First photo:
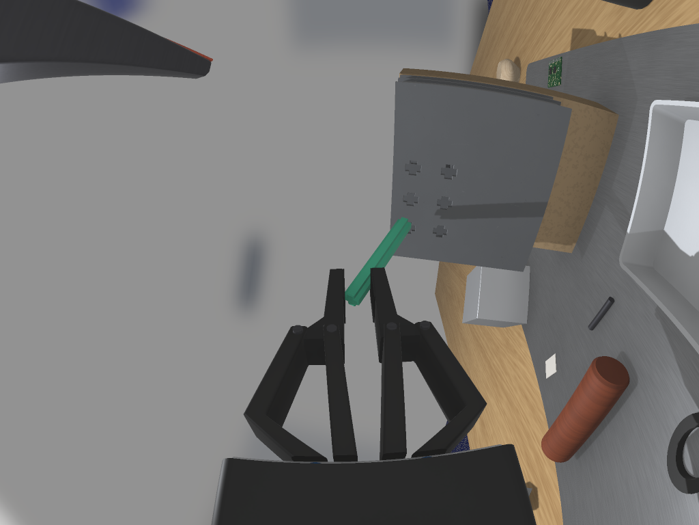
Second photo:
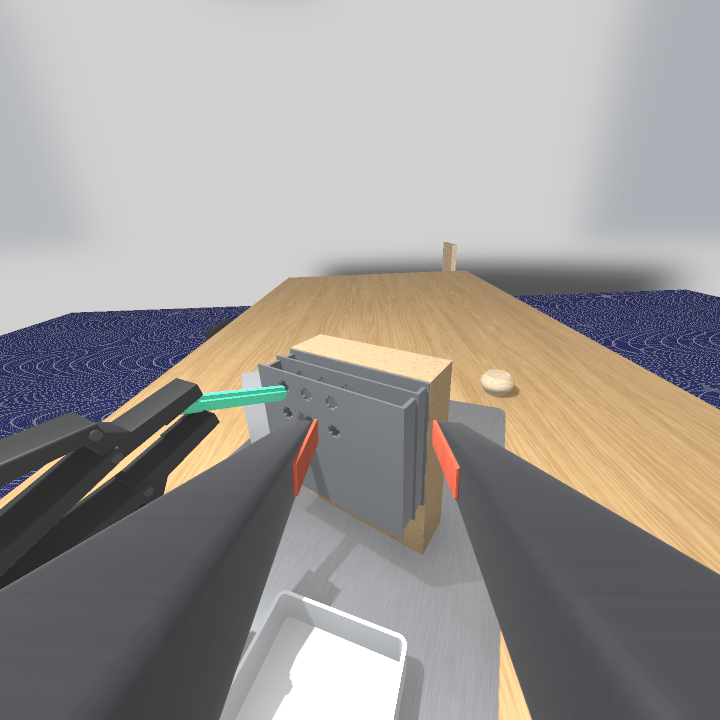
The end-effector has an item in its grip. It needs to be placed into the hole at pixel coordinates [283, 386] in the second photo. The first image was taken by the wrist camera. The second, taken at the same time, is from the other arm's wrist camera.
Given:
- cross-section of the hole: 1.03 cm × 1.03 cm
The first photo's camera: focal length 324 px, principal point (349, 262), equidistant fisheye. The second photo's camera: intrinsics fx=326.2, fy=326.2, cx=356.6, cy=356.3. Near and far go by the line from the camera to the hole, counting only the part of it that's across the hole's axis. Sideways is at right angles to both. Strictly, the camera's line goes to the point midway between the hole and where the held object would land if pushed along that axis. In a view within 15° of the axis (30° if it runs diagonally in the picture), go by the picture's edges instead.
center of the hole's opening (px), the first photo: (408, 227)
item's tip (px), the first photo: (405, 222)
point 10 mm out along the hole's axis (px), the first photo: (407, 235)
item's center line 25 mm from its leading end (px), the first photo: (389, 245)
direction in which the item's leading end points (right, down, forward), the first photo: [0.51, -0.65, 0.56]
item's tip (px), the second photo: (283, 392)
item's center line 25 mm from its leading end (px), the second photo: (253, 396)
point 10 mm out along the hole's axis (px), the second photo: (274, 392)
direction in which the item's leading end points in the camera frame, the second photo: [0.65, -0.02, 0.76]
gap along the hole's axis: 9.4 mm
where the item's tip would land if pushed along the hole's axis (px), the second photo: (292, 387)
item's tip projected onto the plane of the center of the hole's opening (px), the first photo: (406, 215)
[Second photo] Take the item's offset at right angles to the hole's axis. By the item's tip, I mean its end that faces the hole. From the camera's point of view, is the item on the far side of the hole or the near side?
The near side
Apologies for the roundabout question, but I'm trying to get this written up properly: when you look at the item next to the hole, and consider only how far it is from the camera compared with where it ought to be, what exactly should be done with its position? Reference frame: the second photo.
Move it farther from the camera
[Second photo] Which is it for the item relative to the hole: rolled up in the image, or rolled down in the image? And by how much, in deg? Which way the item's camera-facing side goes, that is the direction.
0°
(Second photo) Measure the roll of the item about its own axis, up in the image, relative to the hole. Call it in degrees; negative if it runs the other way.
0
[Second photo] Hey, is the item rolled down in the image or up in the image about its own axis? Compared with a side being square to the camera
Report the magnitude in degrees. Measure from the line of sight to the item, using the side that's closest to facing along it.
Unclear from this view: probably between 17° down and 49° down. I'd look again from closer, or from another side.
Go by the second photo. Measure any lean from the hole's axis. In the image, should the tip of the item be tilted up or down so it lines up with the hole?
up
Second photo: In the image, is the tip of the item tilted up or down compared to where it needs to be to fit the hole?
down
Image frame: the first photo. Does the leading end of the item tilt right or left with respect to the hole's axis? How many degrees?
18° right
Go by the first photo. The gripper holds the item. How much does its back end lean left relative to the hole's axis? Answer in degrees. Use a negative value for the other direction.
18
